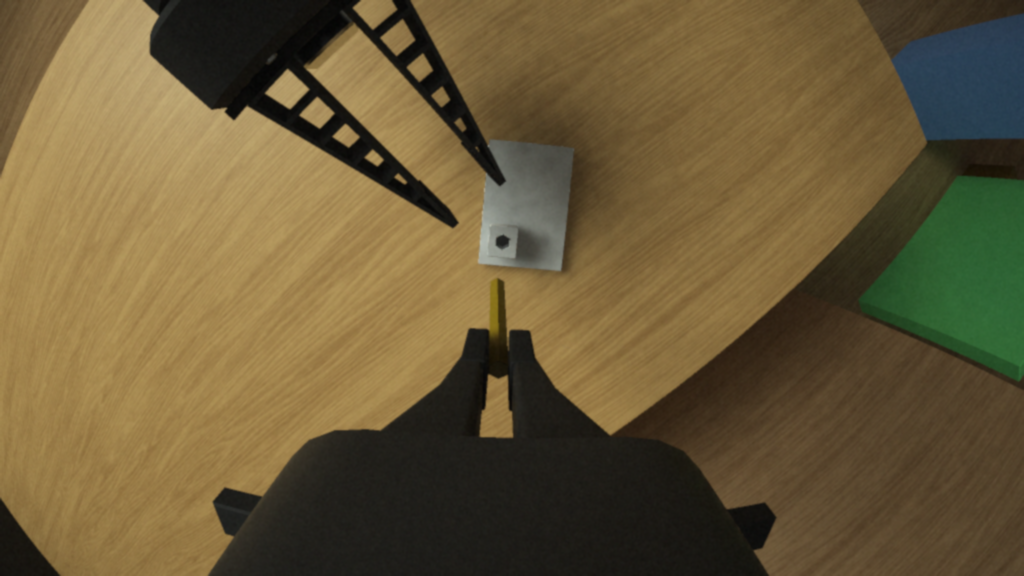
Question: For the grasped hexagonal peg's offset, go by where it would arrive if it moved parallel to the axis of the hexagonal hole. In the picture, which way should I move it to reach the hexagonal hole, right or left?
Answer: right
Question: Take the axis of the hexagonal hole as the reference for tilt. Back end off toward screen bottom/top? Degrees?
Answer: Toward screen bottom, 12°
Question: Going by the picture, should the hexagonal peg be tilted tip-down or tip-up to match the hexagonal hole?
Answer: tip-down
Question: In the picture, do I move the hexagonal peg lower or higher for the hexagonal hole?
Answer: Move it higher in the picture.
